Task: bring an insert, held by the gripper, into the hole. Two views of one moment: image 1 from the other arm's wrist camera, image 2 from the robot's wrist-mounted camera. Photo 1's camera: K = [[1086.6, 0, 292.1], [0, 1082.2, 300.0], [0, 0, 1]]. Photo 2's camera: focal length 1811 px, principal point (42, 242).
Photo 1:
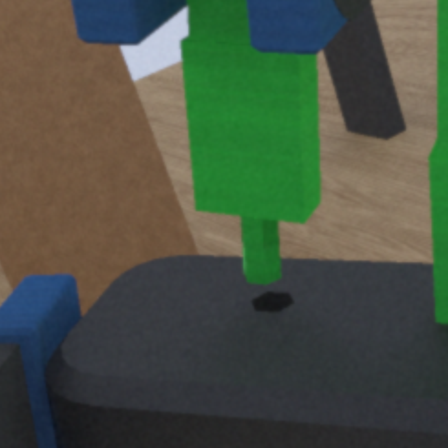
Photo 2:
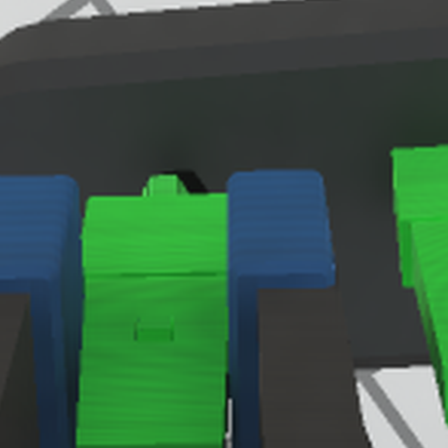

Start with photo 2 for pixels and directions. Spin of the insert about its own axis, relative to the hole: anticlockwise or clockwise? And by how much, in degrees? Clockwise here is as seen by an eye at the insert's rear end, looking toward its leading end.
Clockwise, 4 degrees
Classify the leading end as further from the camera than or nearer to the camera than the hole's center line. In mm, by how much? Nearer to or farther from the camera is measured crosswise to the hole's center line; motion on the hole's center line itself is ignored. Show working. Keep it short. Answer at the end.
Photo 2: leading end at (165, 195), hole at (180, 194)
Photo 1: leading end at (262, 275), hole at (272, 301)
Let g be the gap along the axis, d the offset away from photo 2's camera, and s the offset to the right in photo 2
s ≈ -1.1 mm
In photo 2 it looks 0.4 mm out along the axis: 0.32 g + 0.95 d + 0.01 s = 0.4
In photo 1 it looks 2.6 mm out along the axis: 0.88 g - 0.37 d - 0.31 s = 2.6
Solving: g = 2.4 mm, d = -0.4 mm
So: Nearer, 0.4 mm
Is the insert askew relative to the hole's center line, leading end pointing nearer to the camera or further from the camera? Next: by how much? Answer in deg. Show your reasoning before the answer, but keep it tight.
If it were straight, the insert would be seen about 19° from end-on
It's seen about 18° from end-on
Its rear end leans 19 - 18 = 1° nearer to the camera, so its leading end points further from the camera
So: Further, 1 degree
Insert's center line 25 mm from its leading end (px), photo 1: (247, 15)
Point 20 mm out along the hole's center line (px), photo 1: (246, 102)
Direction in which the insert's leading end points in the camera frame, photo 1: [0.04, 0.86, 0.50]
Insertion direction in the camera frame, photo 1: [0.10, 0.87, 0.48]
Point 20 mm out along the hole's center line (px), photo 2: (157, 289)
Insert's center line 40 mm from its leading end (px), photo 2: (153, 421)
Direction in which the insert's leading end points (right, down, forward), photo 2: [0.08, -0.33, 0.94]
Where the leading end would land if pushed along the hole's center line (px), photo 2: (167, 186)
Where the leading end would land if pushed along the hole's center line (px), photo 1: (265, 297)
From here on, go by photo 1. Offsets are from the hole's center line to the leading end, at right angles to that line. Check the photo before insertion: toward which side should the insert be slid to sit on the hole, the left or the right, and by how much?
The right, 0.6 mm
